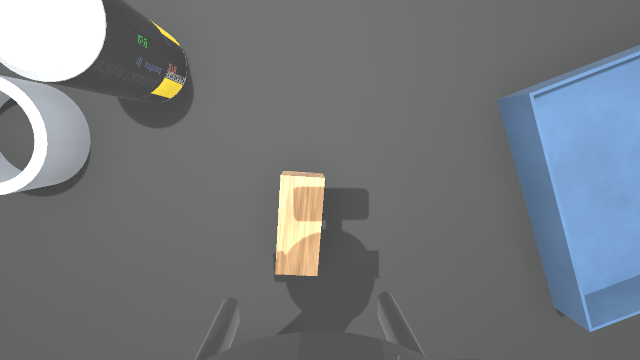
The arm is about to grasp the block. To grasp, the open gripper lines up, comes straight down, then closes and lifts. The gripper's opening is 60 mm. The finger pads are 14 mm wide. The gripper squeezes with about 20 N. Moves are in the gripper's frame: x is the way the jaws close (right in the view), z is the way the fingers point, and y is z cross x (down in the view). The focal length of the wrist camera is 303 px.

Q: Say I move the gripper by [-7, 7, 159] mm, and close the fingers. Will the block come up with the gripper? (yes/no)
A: yes

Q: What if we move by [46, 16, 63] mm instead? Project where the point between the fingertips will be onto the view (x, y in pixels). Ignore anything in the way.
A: [378, 273]

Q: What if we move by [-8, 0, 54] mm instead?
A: [294, 258]

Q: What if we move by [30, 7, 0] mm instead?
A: [377, 319]

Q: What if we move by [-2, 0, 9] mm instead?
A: [305, 297]
